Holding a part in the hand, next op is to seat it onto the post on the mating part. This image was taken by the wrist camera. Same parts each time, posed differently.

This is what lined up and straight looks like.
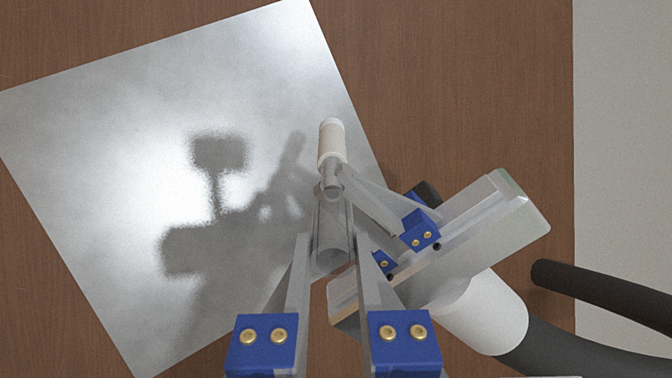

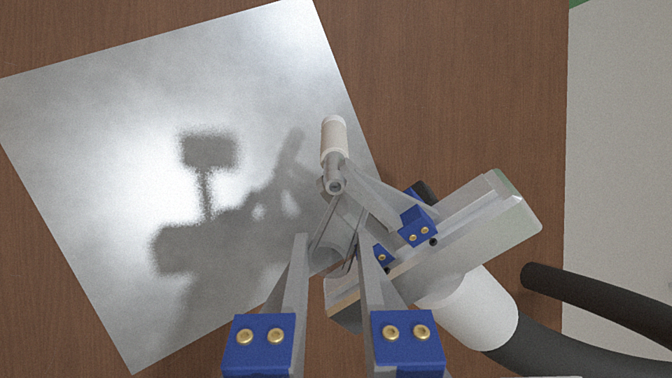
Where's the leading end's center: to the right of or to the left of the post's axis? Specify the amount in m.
0.0069 m right
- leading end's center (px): (350, 206)

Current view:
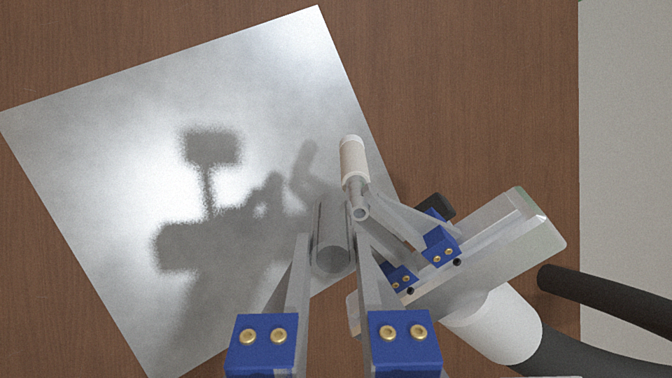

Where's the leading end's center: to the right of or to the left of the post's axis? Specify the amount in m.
0.0131 m left

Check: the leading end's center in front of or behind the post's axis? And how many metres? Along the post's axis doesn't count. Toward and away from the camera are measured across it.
0.0121 m in front
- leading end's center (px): (332, 208)

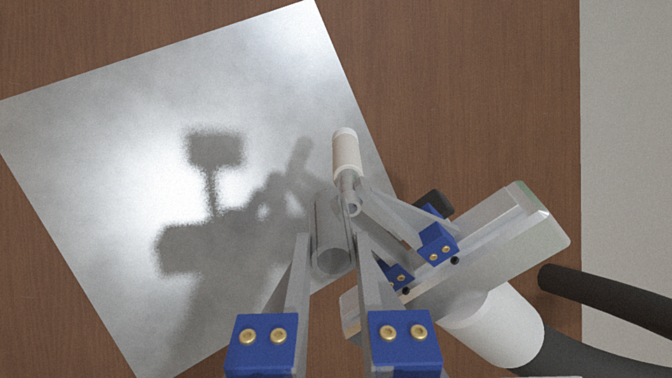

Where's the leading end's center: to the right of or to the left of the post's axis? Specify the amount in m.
0.0108 m left

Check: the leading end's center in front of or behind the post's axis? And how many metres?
0.0049 m in front
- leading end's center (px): (328, 205)

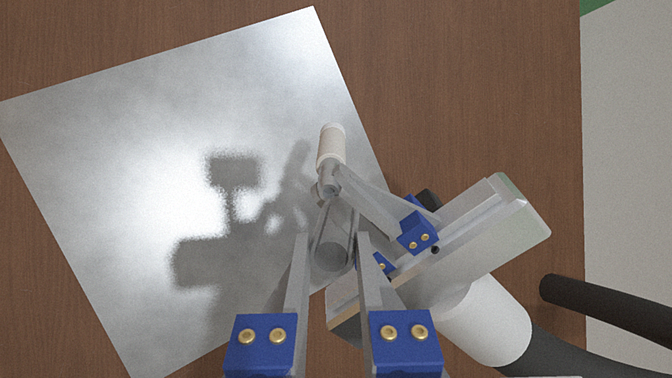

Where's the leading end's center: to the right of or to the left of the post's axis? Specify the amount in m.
0.0060 m right

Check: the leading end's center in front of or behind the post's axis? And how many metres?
0.0046 m behind
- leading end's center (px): (340, 213)

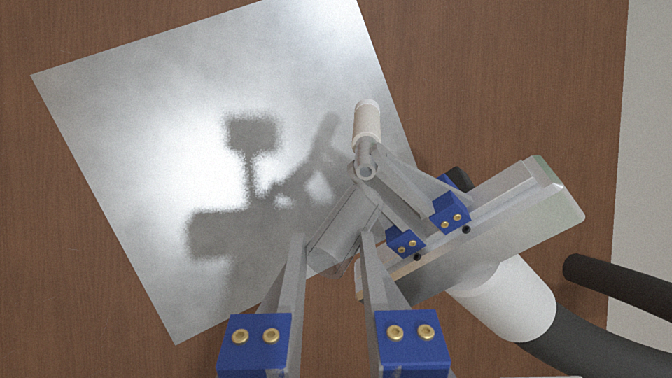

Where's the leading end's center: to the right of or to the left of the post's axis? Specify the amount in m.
0.0000 m

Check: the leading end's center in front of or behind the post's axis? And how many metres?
0.0001 m in front
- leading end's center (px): (365, 199)

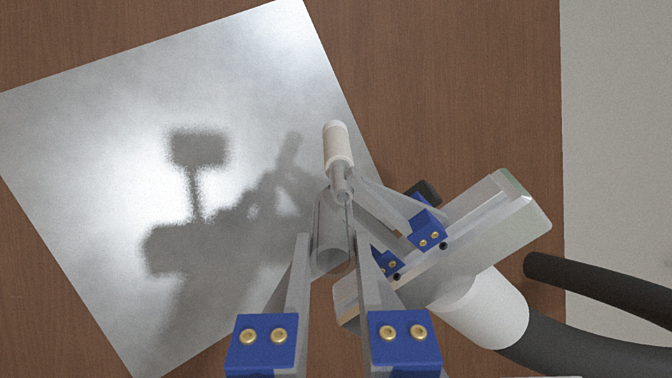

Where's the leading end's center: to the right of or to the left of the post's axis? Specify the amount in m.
0.0055 m left

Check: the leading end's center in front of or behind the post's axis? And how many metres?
0.0036 m in front
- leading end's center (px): (332, 205)
